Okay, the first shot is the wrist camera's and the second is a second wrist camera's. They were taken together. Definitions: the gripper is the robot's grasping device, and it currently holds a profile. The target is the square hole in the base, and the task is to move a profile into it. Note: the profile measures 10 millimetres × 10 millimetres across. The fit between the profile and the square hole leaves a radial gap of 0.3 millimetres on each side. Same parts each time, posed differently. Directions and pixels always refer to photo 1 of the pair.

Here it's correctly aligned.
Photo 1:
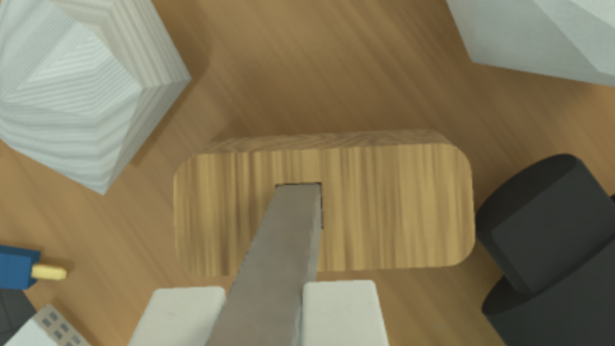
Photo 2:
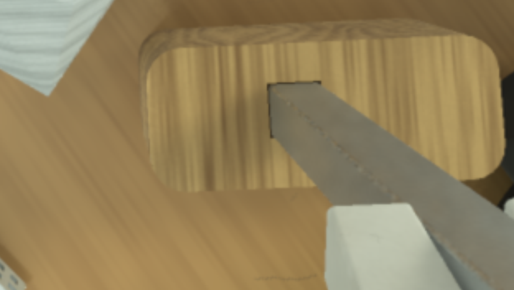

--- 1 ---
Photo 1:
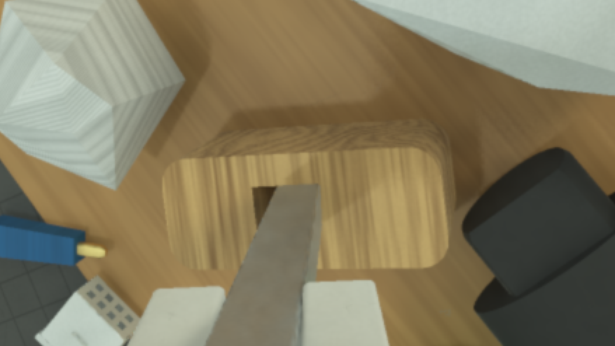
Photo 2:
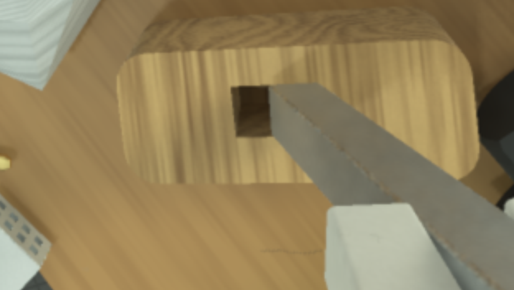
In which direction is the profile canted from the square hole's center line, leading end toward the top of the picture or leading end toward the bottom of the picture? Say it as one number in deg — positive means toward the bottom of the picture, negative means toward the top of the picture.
7.6
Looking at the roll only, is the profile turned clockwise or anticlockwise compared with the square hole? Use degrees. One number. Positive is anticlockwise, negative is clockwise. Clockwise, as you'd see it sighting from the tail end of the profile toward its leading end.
-3.1
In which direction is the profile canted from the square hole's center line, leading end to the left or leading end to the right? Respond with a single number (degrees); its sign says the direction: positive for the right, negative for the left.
-13.0
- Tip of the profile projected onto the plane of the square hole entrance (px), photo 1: x=303, y=201
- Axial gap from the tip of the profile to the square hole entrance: 3.3 mm
